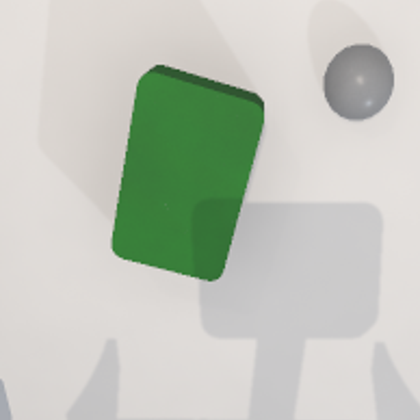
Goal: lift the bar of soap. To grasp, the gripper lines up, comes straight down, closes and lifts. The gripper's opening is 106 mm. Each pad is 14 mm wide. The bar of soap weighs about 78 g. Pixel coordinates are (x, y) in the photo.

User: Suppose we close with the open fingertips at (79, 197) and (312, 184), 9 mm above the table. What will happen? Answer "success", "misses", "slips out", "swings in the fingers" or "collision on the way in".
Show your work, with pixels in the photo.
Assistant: Way in: clear.
The fingers overlap it by 15 mm from their tips.
Width at the pads: 57 mm
Once gripped, the pads press on it about 15° from head-on.
Weight: about 78 g
Center of mass: (186, 178), 7 mm horizontally from the middle of where it's gripped
The pads can hold that.
Answer: success
